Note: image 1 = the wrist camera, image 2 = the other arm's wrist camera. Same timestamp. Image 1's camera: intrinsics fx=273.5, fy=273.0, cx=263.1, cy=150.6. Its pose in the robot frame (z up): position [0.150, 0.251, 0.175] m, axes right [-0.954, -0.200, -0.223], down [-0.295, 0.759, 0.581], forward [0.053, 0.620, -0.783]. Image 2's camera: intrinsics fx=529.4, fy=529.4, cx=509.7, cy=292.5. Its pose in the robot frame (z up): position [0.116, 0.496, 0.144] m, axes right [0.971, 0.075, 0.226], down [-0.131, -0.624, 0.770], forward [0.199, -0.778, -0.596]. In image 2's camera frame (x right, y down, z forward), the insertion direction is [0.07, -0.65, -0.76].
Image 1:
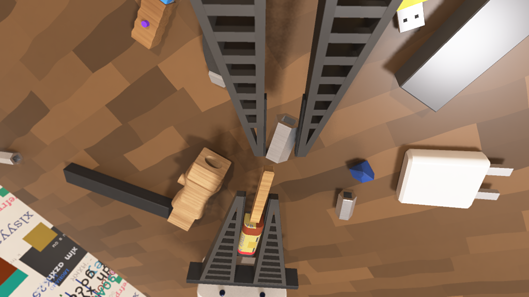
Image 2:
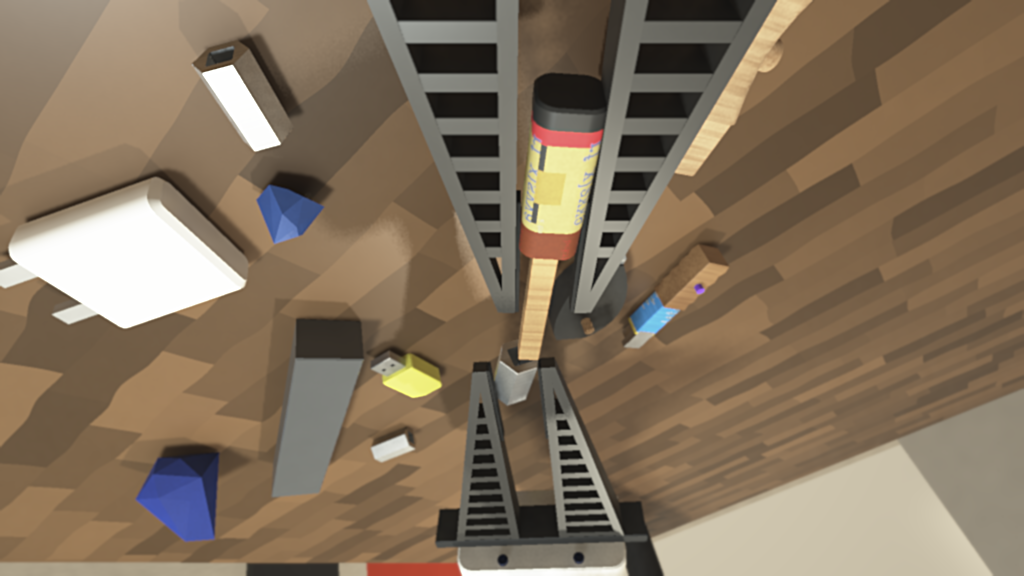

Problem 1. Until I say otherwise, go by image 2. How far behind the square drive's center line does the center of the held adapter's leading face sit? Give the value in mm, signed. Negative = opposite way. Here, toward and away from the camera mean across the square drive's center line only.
+3.4
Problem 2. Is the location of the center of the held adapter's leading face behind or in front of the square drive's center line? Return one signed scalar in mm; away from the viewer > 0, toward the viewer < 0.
+3.4
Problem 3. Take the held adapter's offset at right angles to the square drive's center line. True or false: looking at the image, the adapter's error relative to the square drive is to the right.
False
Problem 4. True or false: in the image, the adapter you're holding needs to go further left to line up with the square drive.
False
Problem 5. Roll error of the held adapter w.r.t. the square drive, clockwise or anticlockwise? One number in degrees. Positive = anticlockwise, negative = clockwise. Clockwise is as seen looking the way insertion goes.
-24
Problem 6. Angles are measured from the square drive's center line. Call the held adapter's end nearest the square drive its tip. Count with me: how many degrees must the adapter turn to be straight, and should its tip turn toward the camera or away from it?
3 degrees, away from the camera.
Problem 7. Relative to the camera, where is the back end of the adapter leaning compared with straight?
Away from the camera
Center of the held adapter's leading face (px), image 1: (275, 155)
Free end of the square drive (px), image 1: (269, 168)
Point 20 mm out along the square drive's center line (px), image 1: (277, 141)
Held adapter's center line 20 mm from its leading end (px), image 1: (286, 126)
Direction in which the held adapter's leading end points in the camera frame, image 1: [-0.27, 0.76, 0.59]
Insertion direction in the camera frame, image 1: [-0.19, 0.74, 0.64]
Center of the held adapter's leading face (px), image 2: (519, 355)
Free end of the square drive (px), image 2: (528, 352)
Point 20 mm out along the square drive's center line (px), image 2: (522, 385)
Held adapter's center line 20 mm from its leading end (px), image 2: (510, 383)
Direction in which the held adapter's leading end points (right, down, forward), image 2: [0.15, -0.60, -0.79]
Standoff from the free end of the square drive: 7.3 mm
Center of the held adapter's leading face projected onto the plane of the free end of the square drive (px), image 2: (521, 342)
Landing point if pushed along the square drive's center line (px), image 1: (272, 164)
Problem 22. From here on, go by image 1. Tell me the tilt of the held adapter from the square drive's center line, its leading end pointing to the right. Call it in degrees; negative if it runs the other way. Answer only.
-4
